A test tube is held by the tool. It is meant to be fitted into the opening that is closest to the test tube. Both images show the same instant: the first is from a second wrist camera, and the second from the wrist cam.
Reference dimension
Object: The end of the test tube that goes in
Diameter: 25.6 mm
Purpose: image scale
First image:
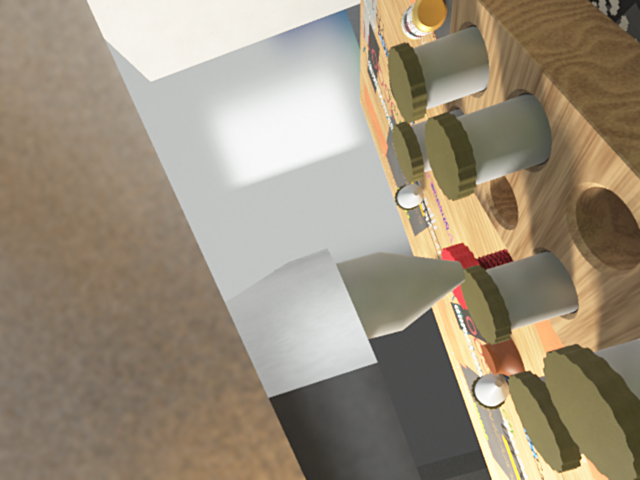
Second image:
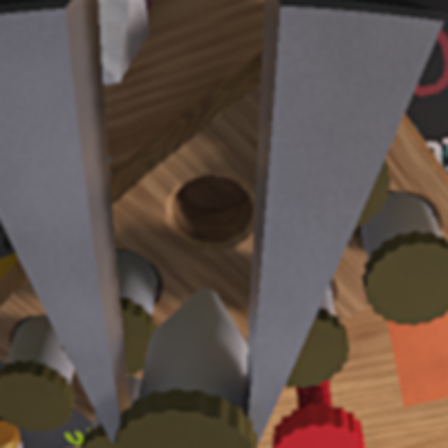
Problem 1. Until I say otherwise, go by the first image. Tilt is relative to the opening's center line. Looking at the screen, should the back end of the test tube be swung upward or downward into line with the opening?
downward
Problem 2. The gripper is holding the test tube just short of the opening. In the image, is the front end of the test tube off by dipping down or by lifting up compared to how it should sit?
down
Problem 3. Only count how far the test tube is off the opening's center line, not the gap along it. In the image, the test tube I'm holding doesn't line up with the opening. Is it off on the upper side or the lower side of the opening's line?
upper
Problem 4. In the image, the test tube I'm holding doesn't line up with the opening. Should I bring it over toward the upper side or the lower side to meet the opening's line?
lower
